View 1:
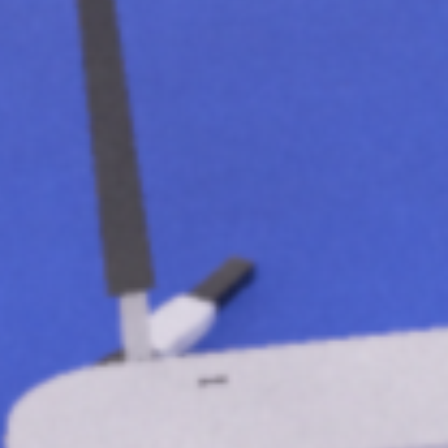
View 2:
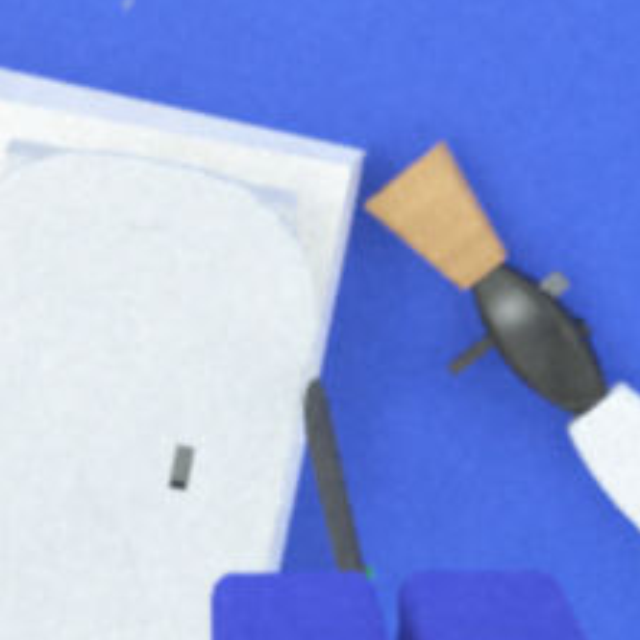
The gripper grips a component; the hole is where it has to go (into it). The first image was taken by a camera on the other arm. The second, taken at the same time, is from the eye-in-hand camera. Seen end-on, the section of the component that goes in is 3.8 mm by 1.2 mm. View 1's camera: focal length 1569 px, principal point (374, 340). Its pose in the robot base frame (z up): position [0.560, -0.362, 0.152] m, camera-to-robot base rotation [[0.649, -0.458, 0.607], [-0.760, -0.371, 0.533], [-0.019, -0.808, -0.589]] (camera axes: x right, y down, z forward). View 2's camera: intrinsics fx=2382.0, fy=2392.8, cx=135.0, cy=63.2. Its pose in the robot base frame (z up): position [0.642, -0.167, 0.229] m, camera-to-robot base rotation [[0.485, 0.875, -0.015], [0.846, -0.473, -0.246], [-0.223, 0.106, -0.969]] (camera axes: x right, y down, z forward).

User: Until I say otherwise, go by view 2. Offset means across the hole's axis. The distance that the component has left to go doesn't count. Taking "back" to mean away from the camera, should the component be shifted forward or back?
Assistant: back

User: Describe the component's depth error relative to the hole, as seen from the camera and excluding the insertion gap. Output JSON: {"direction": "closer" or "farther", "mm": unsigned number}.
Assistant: {"direction": "closer", "mm": 6.5}

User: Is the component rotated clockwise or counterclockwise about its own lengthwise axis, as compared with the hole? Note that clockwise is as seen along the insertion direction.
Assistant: Counterclockwise

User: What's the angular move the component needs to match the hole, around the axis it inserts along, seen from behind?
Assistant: 14 degrees clockwise

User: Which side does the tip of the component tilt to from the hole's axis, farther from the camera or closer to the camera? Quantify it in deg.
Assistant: 0°

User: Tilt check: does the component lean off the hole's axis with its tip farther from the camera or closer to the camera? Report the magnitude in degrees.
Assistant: 0°
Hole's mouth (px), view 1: (213, 381)
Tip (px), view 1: (139, 358)
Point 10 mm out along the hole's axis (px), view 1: (206, 313)
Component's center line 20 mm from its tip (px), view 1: (123, 224)
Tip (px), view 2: (308, 384)
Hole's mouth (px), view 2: (181, 467)
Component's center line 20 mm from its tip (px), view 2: (324, 454)
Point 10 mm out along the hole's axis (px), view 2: (182, 504)
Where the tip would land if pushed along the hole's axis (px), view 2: (308, 384)
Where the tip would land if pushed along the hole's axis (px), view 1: (139, 359)
